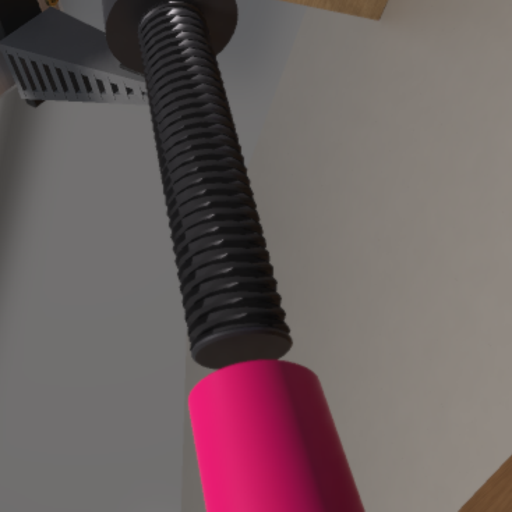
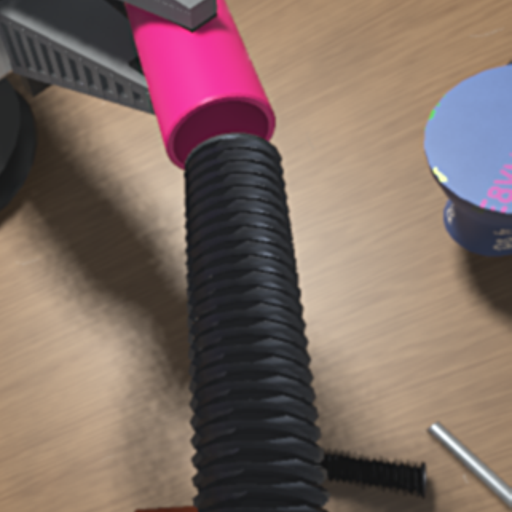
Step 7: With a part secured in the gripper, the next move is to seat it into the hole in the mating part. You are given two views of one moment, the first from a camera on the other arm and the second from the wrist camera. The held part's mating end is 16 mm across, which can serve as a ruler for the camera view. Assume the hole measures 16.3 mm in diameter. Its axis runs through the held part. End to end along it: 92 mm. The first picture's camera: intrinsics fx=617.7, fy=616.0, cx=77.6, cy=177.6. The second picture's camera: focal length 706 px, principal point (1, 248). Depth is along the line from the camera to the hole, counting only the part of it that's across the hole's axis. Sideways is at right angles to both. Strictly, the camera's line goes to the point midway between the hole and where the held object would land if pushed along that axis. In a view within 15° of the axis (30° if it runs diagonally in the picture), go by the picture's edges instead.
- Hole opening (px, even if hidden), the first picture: (252, 393)
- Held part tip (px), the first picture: (242, 353)
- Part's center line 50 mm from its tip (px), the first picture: (190, 115)
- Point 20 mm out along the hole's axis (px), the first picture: (224, 283)
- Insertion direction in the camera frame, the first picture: [0.03, 0.67, -0.74]
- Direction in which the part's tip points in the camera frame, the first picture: [0.05, 0.79, -0.61]
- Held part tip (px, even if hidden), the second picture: (231, 164)
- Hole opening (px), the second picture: (220, 137)
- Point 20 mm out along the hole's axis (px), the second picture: (251, 225)
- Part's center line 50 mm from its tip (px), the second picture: (256, 455)
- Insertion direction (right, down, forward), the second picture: [-0.05, -0.78, 0.62]
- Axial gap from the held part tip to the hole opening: 6.7 mm
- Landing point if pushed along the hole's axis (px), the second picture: (221, 137)
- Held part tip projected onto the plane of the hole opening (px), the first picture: (252, 393)
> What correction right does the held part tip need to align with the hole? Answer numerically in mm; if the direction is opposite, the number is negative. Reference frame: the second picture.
-0.2
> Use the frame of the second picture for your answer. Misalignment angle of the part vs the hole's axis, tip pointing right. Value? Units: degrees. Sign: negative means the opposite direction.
+10
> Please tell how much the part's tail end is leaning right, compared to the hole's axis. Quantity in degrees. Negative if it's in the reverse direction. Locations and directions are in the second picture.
-10
